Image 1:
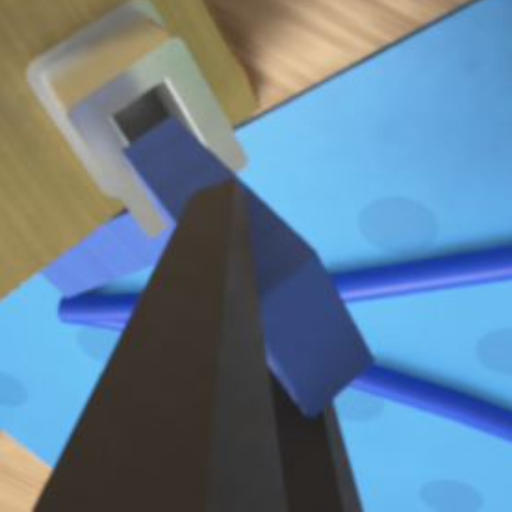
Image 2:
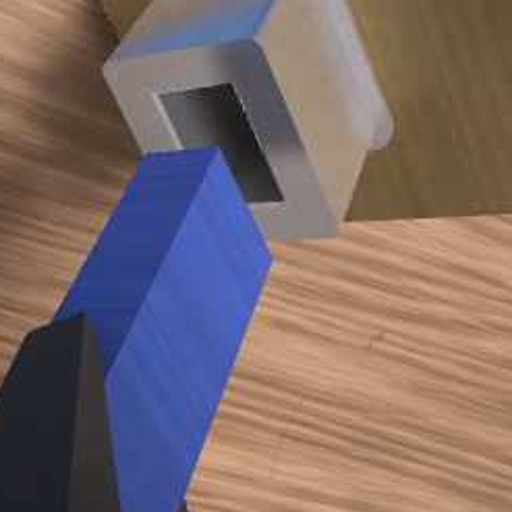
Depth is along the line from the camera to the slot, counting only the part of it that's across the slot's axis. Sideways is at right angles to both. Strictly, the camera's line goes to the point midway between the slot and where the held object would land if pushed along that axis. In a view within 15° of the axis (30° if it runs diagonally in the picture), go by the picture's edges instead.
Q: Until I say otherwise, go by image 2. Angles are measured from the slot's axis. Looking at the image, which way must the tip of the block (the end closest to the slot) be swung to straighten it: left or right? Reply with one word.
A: right
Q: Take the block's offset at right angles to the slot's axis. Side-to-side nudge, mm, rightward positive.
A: -1.8 mm
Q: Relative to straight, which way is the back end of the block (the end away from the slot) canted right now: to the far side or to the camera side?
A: Far side
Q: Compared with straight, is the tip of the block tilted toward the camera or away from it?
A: The tip is tilted 2° toward the camera.
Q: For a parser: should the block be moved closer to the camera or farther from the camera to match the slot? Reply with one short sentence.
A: It should be moved farther from the camera.
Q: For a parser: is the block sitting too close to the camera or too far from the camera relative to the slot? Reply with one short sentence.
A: It is too close to the camera.
